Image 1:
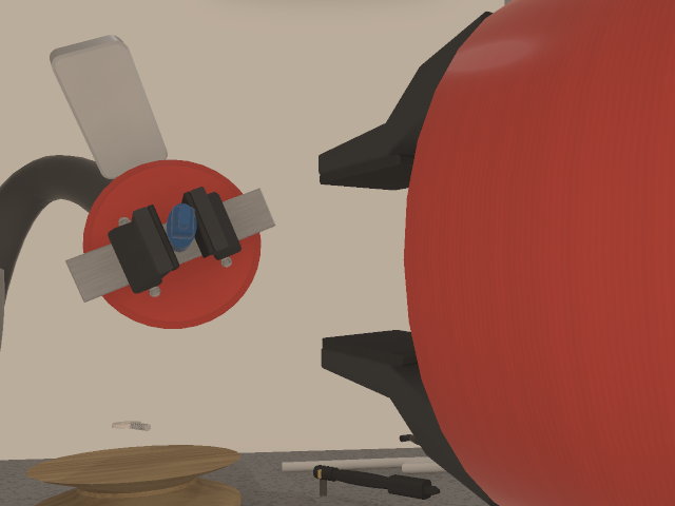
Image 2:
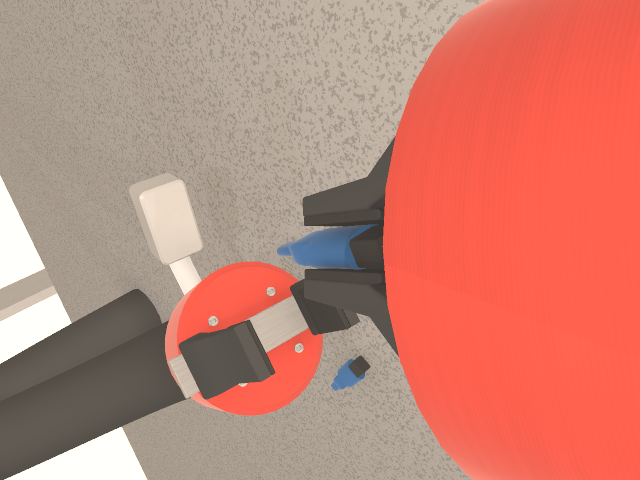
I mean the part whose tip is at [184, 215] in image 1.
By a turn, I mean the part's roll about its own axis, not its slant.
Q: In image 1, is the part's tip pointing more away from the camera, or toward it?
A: toward
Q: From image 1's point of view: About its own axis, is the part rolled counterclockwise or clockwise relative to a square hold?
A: clockwise
